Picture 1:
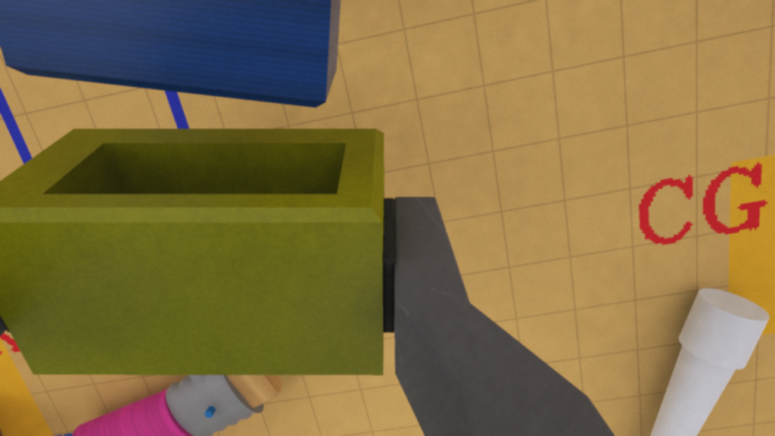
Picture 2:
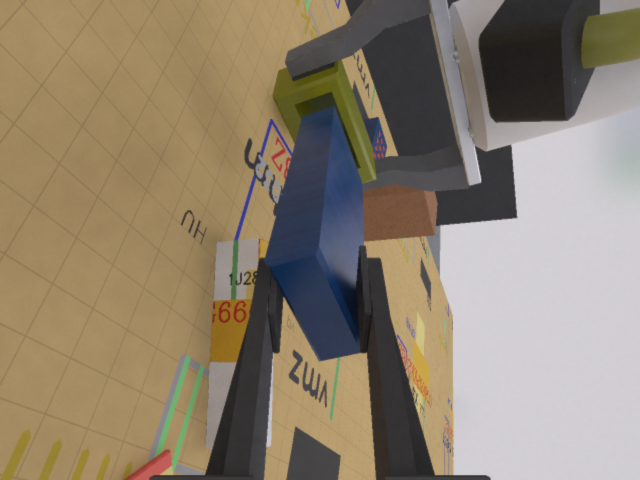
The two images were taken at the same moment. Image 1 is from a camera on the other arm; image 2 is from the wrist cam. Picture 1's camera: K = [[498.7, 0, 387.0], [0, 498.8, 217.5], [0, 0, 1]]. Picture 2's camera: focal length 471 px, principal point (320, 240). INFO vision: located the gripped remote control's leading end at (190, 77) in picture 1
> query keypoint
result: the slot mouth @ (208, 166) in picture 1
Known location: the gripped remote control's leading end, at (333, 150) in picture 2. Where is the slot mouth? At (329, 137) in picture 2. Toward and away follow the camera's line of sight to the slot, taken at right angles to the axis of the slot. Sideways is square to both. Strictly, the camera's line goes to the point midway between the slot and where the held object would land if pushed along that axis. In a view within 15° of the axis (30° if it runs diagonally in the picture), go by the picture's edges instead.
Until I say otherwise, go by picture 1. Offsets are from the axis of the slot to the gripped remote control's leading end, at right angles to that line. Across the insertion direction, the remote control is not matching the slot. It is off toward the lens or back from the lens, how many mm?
Toward the lens, 3 mm.
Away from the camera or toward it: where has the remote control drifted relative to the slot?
Toward it
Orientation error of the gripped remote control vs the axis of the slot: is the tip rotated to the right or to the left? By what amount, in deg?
Left, 6 degrees
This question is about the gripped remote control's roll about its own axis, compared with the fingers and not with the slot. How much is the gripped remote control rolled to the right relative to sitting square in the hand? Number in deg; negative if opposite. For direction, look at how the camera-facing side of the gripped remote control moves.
+21
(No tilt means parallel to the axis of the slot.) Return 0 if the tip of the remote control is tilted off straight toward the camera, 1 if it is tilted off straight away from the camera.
1
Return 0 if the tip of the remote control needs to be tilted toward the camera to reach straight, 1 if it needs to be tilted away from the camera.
0
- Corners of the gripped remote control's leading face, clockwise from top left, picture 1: (27, 75), (78, 51), (325, 80), (315, 107)
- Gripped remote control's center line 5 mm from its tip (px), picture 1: (186, 37)
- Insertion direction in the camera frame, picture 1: [0.00, 0.85, 0.53]
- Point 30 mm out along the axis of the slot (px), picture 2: (328, 175)
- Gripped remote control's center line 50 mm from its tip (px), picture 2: (327, 213)
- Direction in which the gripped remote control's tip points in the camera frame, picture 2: [0.06, -0.57, 0.82]
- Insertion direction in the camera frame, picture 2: [0.02, -0.66, 0.75]
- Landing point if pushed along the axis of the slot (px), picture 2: (333, 134)
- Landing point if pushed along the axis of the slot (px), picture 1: (210, 173)
